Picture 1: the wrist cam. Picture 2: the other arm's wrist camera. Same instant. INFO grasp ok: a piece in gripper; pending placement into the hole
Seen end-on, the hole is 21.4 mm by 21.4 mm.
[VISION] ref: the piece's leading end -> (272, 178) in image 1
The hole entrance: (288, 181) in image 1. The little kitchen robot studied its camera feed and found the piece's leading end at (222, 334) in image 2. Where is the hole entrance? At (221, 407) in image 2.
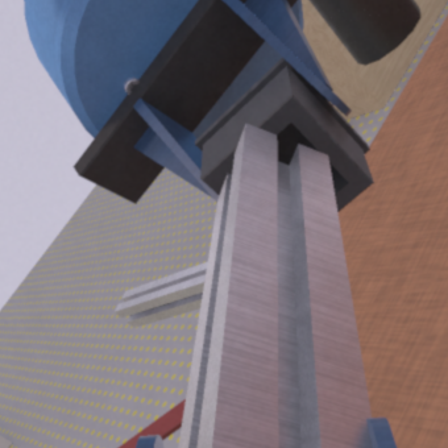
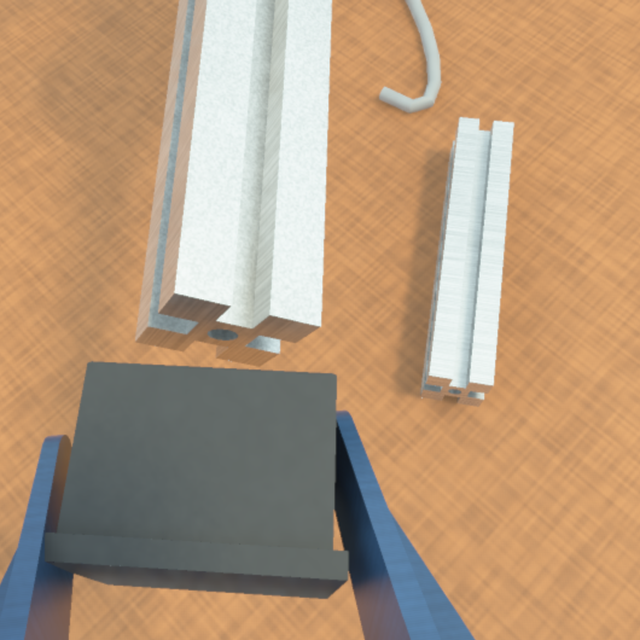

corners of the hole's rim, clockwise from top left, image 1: (227, 180), (291, 122), (349, 182), (286, 235)
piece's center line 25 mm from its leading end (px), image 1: (271, 225)
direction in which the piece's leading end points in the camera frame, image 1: [-0.06, -0.57, 0.82]
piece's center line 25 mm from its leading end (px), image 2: (235, 180)
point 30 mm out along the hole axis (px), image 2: (238, 230)
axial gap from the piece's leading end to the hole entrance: 8.3 mm
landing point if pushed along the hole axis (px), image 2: (217, 391)
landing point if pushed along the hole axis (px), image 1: (270, 163)
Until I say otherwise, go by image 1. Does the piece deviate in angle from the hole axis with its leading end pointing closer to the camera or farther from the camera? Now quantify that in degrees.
3° farther
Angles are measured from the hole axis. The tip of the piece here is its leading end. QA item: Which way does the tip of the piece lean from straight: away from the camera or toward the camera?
The tip leans 3° away from the camera.
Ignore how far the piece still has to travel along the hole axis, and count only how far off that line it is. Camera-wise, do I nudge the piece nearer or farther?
farther
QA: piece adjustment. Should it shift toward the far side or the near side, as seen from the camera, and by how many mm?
Far side, 5.2 mm
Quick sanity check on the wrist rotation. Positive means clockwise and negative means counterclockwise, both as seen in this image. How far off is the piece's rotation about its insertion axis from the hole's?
-26°
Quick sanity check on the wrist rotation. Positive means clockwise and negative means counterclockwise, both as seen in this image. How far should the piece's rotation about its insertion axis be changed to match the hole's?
26°
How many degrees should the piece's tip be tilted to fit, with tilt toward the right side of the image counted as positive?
-2°
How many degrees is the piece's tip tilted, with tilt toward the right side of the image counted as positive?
2°
